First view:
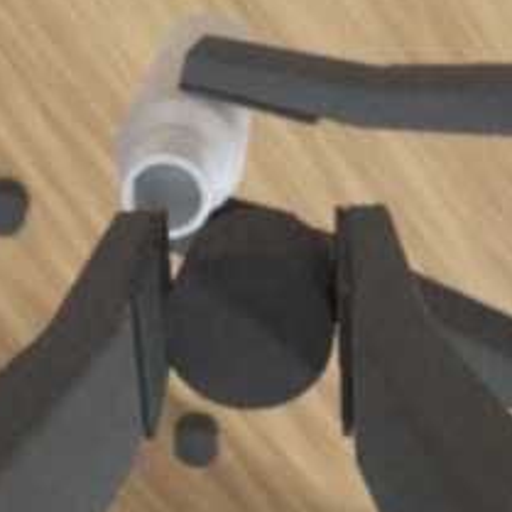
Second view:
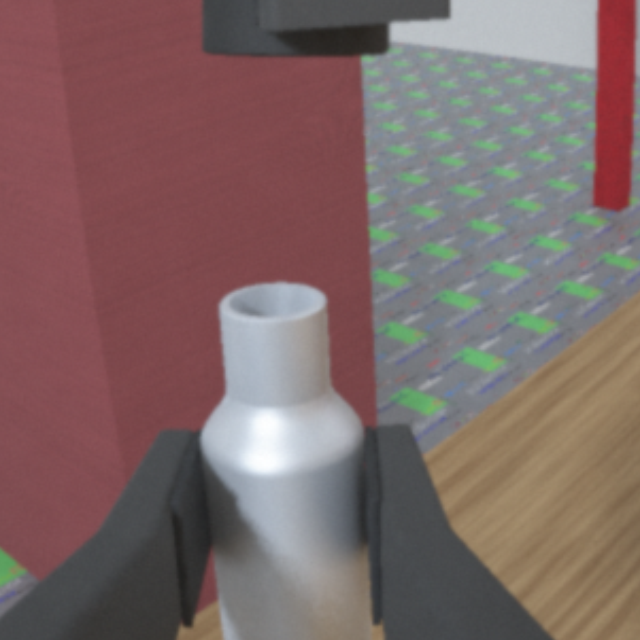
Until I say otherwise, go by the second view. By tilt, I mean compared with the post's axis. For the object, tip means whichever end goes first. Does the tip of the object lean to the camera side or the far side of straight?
It leans to the camera side, by 4°.
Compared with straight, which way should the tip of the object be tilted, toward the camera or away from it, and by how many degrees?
Away from the camera, 4°
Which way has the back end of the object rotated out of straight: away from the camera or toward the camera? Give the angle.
Away from the camera, 4°
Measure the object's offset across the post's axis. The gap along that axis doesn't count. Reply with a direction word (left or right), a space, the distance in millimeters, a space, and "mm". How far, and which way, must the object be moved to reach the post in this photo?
left 3.5 mm
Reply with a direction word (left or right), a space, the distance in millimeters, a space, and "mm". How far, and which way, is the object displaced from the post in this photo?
right 3.5 mm
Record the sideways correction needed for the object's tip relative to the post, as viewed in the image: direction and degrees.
Right, 3°
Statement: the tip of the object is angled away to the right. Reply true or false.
false
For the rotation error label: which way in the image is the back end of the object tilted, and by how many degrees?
Right, 3°
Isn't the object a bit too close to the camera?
Yes
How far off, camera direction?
12.3 mm too close to the camera.
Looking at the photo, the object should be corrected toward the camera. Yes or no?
No
